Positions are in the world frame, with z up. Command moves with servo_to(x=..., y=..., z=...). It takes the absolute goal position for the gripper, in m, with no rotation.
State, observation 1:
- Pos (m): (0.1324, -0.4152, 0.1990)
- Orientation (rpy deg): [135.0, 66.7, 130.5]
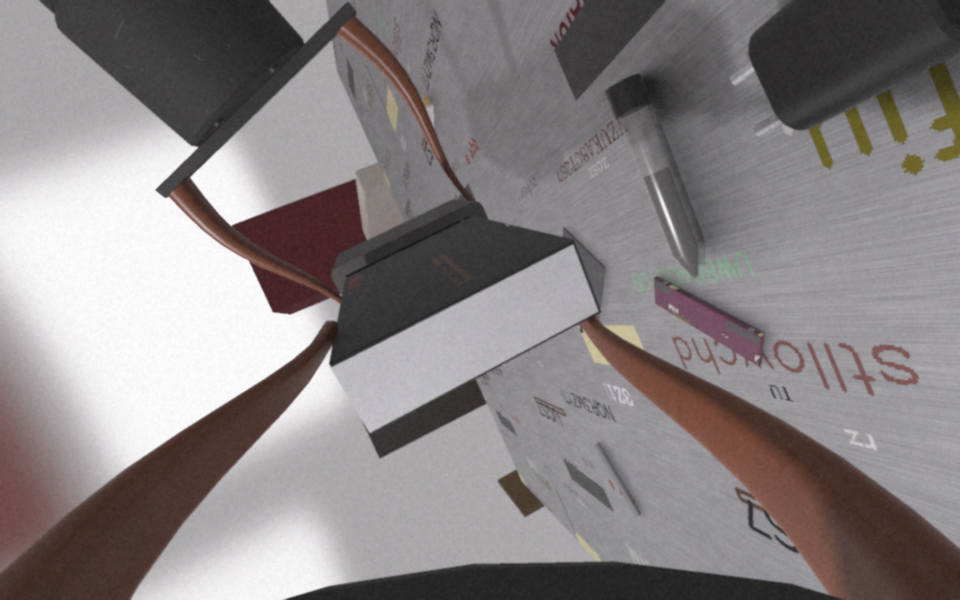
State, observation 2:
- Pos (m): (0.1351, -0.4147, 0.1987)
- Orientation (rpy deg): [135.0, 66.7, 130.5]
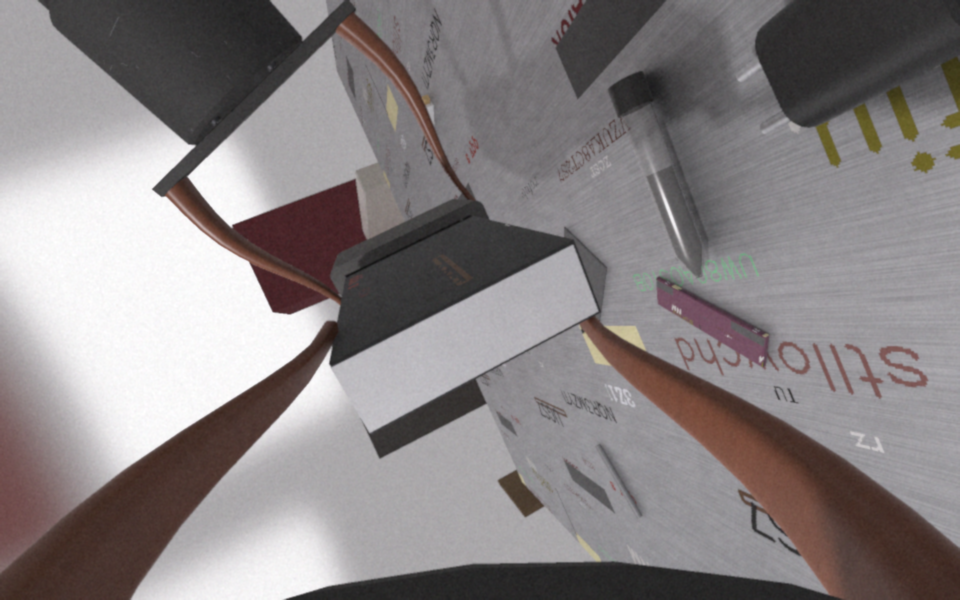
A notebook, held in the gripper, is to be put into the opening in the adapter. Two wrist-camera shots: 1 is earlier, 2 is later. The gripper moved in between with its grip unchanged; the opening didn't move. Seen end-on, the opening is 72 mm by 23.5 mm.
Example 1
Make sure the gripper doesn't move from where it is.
servo_to(x=0.1351, y=-0.4147, z=0.1987)
